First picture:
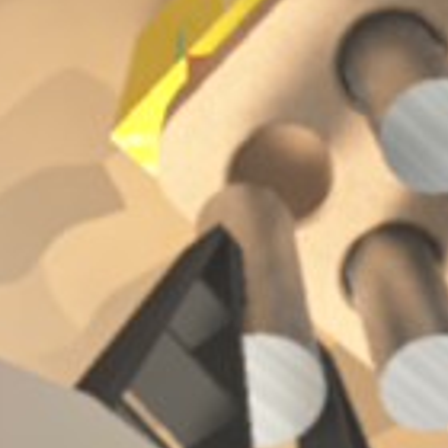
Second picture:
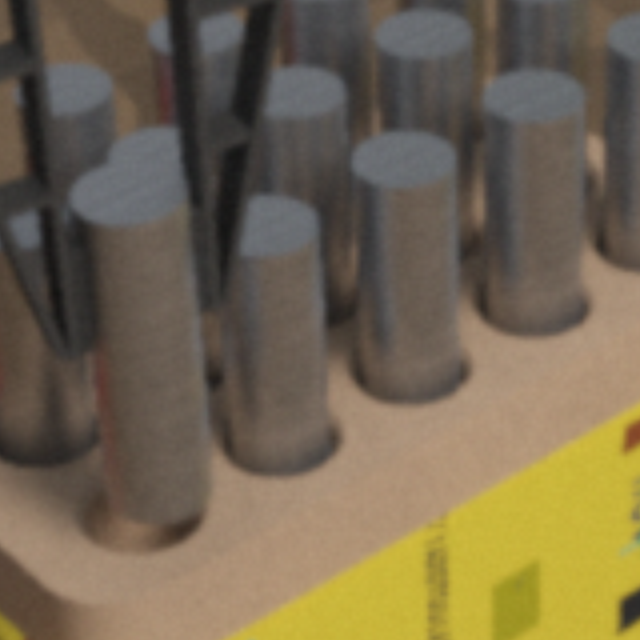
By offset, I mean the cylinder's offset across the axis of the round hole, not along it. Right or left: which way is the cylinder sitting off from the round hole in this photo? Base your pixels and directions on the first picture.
left
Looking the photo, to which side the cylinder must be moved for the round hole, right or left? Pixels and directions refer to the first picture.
Right
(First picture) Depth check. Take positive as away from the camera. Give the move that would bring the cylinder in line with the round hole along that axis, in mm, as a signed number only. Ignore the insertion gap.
-4.5
